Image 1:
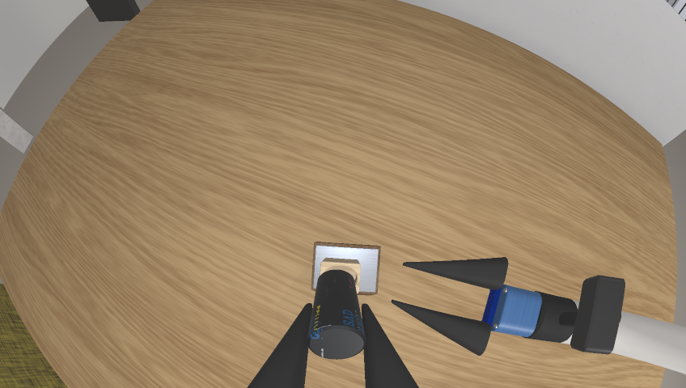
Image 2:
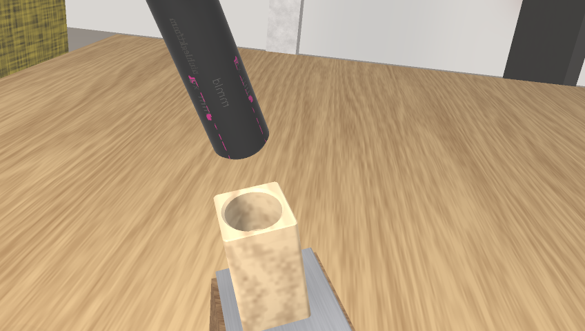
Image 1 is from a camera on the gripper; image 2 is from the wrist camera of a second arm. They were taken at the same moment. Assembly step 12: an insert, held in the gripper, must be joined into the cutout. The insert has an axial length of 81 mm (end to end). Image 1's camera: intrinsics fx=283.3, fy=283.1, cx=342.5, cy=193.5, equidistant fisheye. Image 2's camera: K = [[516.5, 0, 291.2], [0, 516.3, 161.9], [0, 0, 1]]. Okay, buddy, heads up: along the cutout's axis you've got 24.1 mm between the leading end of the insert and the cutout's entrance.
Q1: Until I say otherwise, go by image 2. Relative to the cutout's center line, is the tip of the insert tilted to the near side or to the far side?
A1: Far side

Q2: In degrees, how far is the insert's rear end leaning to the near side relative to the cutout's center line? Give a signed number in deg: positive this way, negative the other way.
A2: 4

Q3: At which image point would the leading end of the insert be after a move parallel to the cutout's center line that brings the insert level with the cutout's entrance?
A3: (253, 204)

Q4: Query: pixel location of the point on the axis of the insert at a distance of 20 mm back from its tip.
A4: (219, 87)

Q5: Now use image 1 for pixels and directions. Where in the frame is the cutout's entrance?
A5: (339, 277)

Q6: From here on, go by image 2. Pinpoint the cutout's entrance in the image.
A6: (252, 208)

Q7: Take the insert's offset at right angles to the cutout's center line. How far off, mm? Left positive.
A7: -0.6 mm

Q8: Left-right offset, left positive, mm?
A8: -0.6 mm

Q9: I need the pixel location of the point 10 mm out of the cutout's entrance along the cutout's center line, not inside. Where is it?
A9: (247, 182)

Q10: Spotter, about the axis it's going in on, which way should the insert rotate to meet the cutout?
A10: Clockwise

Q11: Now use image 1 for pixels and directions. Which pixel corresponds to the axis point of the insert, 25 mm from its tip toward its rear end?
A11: (336, 295)

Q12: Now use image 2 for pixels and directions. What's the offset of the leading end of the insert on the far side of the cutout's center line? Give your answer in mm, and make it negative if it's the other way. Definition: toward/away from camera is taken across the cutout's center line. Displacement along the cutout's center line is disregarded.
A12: 2.2

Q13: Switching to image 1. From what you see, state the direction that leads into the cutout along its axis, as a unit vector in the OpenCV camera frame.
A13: [0.01, 0.15, 0.99]

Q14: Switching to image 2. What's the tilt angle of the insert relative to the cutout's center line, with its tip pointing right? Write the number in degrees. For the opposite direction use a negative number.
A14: 11

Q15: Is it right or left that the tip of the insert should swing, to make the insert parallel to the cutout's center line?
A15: Left

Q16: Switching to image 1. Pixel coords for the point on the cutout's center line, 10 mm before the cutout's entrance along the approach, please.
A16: (339, 279)

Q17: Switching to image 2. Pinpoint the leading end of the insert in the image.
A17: (242, 141)

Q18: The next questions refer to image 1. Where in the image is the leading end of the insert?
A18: (335, 281)

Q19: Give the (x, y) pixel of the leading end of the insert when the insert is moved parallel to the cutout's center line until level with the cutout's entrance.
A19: (337, 276)

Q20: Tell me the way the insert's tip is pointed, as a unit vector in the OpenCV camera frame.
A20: [-0.03, -0.05, 1.00]

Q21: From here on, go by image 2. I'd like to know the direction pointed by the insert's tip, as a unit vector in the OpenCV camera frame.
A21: [0.30, 0.81, 0.50]

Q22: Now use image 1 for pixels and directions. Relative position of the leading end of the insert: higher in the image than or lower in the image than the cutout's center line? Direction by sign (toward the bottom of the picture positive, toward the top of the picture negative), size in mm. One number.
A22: -0.9

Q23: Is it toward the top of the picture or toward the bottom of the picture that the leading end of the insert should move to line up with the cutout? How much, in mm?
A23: 0.9 mm down
